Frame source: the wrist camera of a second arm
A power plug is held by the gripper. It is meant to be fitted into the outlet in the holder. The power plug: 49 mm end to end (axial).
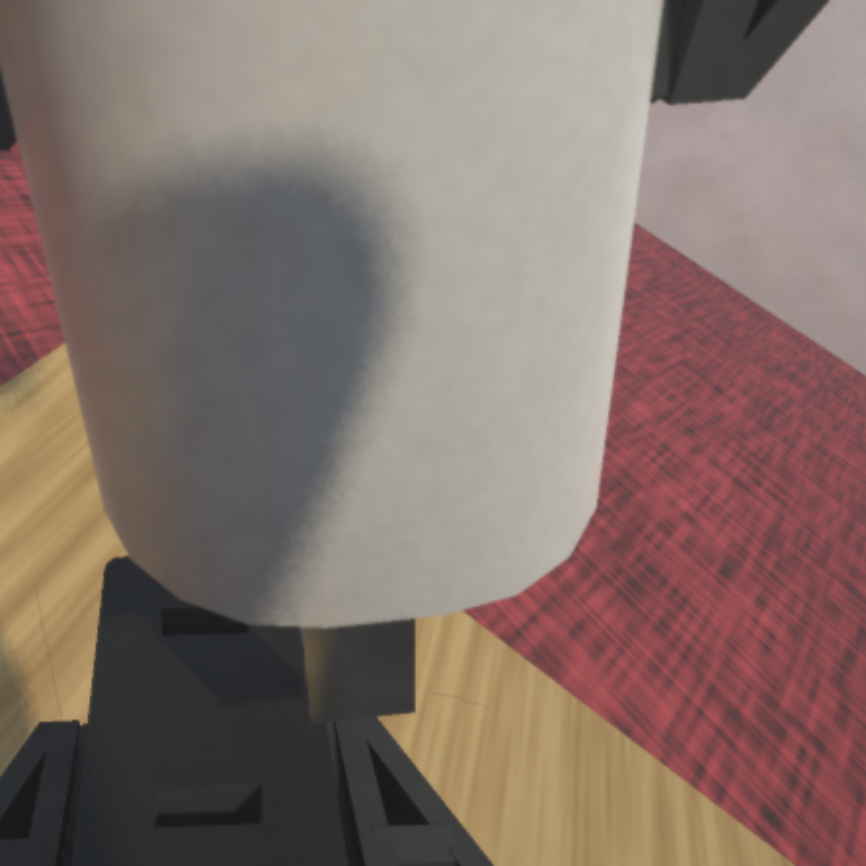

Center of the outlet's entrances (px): (206, 703)
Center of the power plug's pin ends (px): (340, 611)
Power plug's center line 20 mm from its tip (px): (325, 382)
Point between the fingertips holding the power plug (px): (304, 102)
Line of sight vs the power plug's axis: 35°
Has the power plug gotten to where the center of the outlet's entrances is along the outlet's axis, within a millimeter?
No
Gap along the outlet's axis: 9 mm
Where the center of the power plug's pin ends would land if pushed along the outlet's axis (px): (333, 695)
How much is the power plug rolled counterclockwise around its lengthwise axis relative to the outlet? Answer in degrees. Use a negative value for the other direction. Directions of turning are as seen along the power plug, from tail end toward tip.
1
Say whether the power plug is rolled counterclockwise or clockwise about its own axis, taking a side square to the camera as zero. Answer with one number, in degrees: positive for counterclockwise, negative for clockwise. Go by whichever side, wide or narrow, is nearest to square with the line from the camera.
8
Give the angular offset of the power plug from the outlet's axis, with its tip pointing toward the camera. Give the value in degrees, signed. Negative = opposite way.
-1
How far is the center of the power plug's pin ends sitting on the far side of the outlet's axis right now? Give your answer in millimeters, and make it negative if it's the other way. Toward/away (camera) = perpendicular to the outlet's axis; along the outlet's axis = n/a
1
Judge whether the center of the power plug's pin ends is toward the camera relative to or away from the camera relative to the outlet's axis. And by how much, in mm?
1 mm away
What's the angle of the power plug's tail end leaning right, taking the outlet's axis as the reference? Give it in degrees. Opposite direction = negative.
-6
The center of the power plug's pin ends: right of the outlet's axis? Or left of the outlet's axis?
Right
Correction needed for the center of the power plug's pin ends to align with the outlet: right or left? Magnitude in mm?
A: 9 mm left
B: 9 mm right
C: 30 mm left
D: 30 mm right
A
